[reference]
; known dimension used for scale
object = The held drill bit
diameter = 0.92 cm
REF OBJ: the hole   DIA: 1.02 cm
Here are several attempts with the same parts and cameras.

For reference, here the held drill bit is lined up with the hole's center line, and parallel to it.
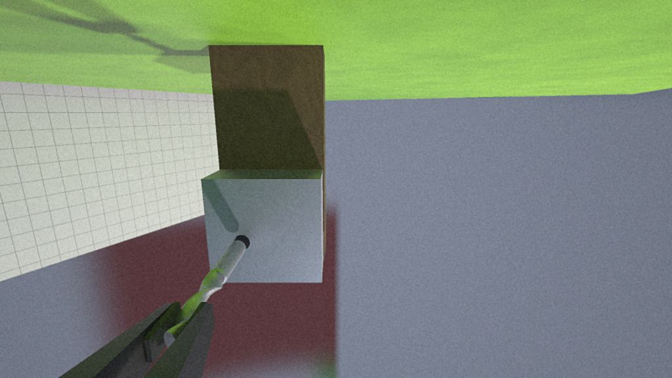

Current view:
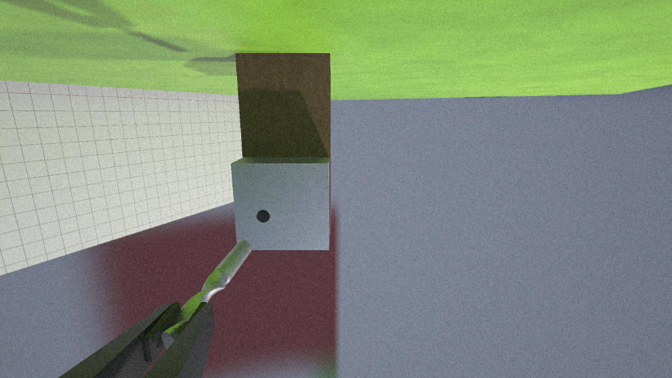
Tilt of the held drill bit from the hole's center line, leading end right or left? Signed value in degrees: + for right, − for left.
3
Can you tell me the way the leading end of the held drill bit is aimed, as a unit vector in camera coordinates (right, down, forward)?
[0.05, -0.25, 0.97]

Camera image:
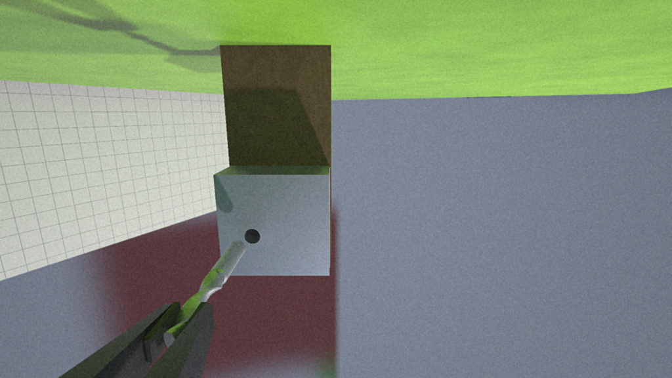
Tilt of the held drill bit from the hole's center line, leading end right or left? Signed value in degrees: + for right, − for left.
0
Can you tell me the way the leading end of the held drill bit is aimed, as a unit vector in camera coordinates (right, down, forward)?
[0.00, -0.25, 0.97]

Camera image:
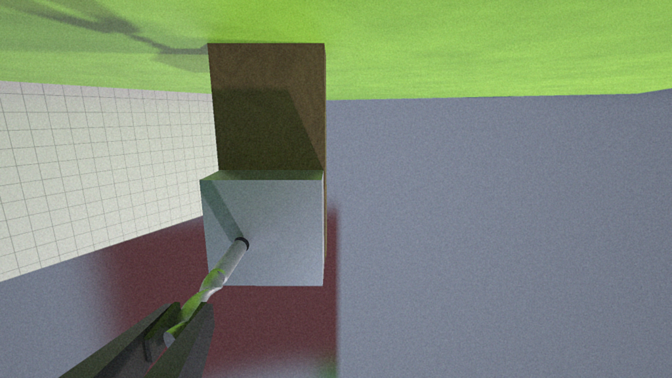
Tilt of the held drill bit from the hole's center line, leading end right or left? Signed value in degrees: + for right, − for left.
0
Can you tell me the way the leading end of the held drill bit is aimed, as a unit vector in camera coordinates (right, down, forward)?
[0.01, -0.25, 0.97]

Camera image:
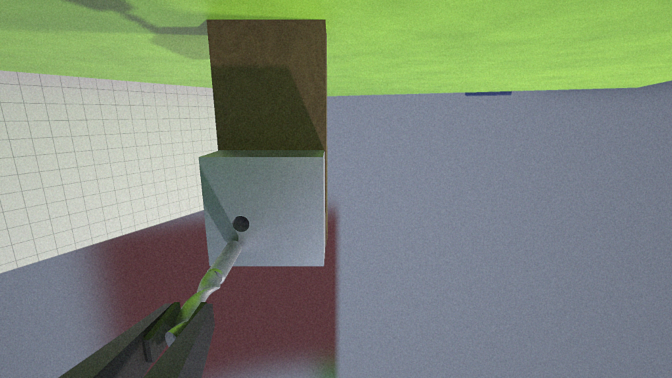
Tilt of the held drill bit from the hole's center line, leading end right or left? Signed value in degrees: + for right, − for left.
-2
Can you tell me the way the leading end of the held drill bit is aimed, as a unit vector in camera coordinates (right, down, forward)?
[-0.04, -0.25, 0.97]

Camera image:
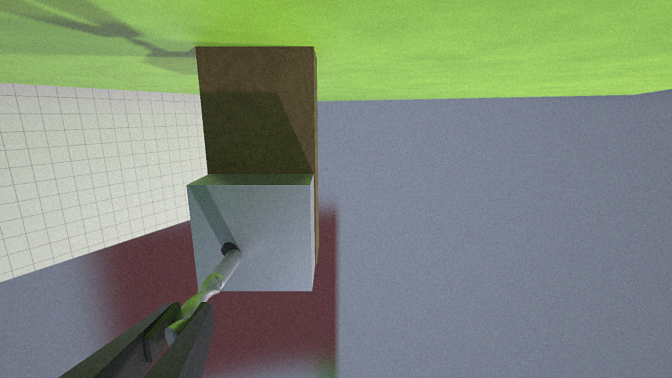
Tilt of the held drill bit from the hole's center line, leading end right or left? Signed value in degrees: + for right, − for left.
-2
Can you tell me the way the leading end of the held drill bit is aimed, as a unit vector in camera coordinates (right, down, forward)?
[-0.04, -0.16, 0.99]

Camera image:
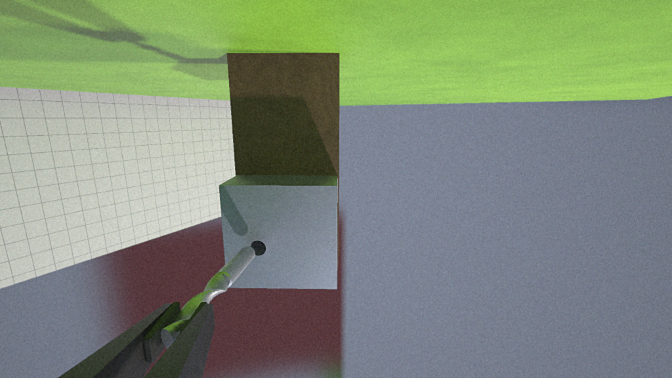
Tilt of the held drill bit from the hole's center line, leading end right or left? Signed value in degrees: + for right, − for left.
3
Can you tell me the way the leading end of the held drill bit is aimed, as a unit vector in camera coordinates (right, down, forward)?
[0.08, -0.19, 0.98]

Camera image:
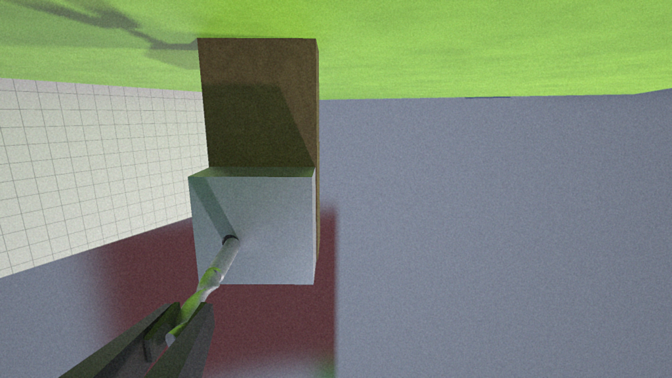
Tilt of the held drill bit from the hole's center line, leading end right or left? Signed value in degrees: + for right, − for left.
-3
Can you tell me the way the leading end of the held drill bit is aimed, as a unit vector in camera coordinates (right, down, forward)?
[-0.05, -0.27, 0.96]
